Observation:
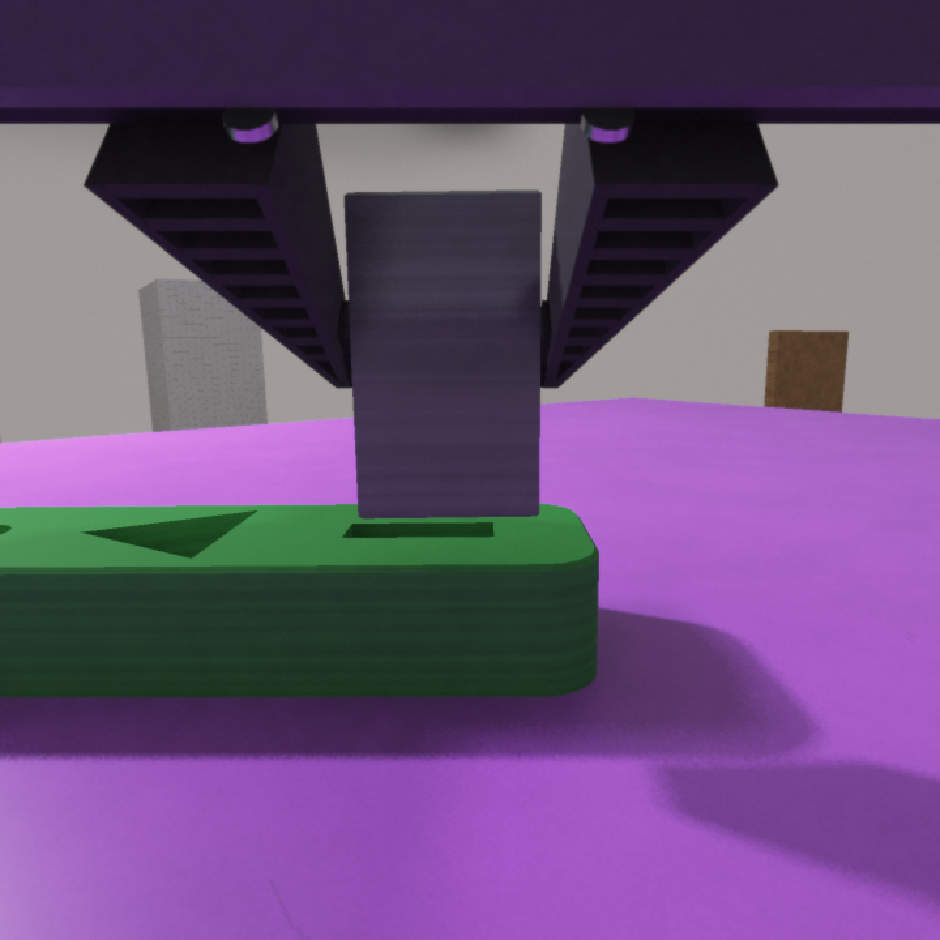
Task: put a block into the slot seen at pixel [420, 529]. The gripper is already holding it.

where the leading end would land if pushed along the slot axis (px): (450,562)
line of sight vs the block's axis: 76°
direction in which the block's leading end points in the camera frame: [0.01, 0.98, 0.18]
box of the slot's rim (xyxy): [341, 522, 494, 537]
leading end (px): (449,510)
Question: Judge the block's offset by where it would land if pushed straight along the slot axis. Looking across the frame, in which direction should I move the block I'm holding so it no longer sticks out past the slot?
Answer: To the left.
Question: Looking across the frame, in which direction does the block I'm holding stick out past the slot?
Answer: To the right.
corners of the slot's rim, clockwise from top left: (352,523), (493,522), (494,536), (341,537)
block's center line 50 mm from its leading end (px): (444,211)
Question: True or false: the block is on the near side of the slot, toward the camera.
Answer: True
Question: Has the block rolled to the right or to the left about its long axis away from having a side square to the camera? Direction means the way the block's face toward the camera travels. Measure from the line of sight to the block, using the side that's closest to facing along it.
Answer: left
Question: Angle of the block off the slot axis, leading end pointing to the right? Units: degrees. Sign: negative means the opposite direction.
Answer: 0
